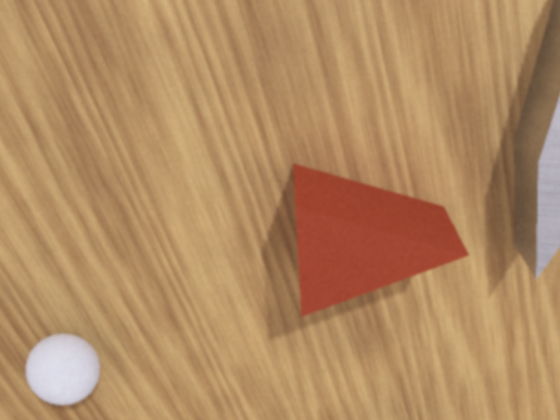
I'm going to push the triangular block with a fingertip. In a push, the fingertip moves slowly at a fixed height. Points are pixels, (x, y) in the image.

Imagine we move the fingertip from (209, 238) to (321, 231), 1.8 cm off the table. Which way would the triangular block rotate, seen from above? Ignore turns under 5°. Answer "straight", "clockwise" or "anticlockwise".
straight
